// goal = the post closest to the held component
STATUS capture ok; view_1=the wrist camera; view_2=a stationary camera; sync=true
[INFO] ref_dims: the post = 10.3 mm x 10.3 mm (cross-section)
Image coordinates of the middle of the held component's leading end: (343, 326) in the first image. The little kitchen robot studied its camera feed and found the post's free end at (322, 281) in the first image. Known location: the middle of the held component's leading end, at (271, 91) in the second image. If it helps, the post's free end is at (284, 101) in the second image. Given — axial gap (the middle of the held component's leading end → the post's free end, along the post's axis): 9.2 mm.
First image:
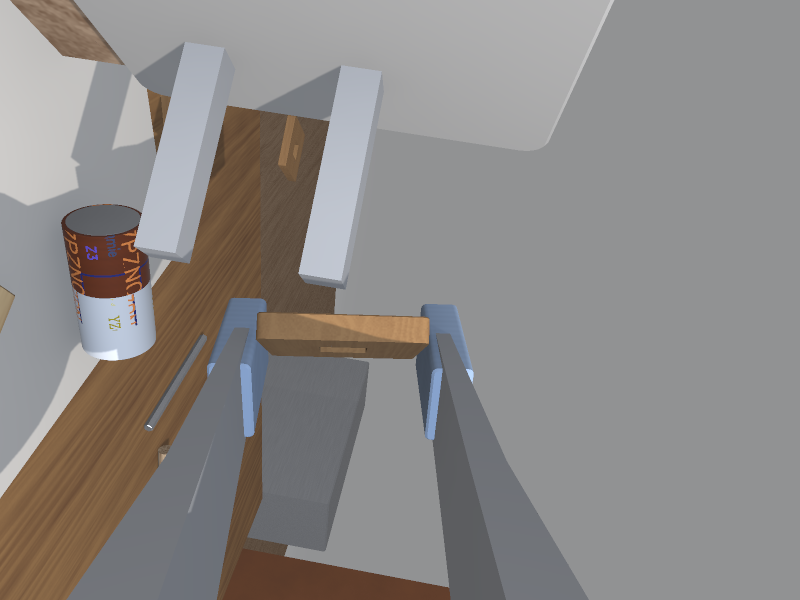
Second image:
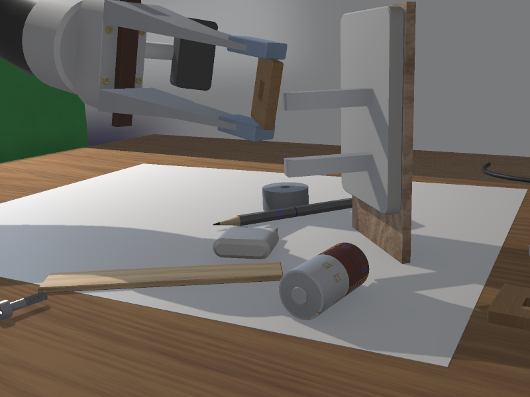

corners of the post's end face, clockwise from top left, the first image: (298, 273), (341, 280), (345, 289), (305, 282)
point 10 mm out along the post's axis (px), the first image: (314, 321)
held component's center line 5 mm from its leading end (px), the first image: (343, 346)
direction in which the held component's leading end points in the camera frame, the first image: [0.02, -0.99, 0.17]
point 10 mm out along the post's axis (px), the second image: (268, 102)
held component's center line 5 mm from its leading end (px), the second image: (262, 90)
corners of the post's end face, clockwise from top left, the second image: (282, 92), (286, 93), (286, 110), (282, 109)
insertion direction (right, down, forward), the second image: [0.97, -0.09, 0.21]
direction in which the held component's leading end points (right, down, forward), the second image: [0.97, 0.06, 0.25]
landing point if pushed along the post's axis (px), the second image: (286, 91)
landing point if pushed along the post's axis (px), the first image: (350, 290)

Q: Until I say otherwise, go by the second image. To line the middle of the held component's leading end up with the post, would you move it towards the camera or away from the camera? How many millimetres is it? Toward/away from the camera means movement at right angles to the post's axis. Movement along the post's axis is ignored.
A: away, 5.5 mm

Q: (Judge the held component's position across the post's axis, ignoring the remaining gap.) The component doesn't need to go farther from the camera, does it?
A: Yes, it does.

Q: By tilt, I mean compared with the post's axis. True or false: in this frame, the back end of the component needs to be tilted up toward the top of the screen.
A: False

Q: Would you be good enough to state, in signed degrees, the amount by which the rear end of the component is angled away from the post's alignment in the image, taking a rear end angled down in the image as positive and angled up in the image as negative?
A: -9°

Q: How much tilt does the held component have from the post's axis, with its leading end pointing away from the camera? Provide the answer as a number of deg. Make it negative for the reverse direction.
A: 1

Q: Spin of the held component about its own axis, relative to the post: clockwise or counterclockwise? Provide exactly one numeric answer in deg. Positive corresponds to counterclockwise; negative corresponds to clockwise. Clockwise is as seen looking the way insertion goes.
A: -6
